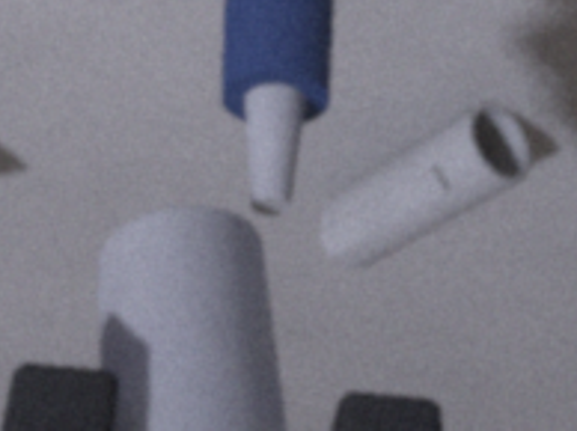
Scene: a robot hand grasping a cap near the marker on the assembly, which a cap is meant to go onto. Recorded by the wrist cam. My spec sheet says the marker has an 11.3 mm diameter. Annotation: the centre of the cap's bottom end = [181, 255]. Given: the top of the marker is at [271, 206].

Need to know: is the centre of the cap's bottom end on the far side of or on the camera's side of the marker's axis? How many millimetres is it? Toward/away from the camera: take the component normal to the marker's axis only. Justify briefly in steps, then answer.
Leading end at [181, 255], marker at [271, 206]
Gap along the axis ≈ 3.6 mm
Pushed straight on, it lands at [184, 215]
Its miss has a component of 12.3 px away from the camera
Scale that way ≈ 5.15 px/mm
Offset = 12.3 / 5.15 = 2.4 mm
Final answer: Far side, 2.4 mm
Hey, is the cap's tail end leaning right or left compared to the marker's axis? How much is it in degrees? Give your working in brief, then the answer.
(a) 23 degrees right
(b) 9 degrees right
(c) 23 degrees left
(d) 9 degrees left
Leading end at [181, 255]
10 mm back along its center line: [189, 365]
If it were straight, that would be at [170, 377]
The difference has a component of 18.7 px right
At about 12.44 px/mm, that's 18.7 / 12.44 = 1.5 mm
Its tail end leans asin(1.5 / 10) = 9° that way, so its leading end points left
Final answer: b
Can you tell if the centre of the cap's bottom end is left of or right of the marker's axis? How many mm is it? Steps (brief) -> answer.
Leading end at [181, 255], marker at [271, 206]
Gap along the axis ≈ 3.6 mm
Pushed straight on, it lands at [184, 215]
Its miss has a component of 85.6 px left
Scale that way ≈ 11.37 px/mm
Offset = 85.6 / 11.37 = 7.5 mm
Final answer: Left, 7.5 mm
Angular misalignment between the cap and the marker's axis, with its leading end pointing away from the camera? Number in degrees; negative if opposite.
11
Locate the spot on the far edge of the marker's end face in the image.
[270, 215]
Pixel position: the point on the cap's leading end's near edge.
[180, 203]
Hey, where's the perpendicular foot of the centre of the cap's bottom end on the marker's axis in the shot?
[269, 246]
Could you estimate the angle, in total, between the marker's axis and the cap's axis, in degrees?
14 degrees
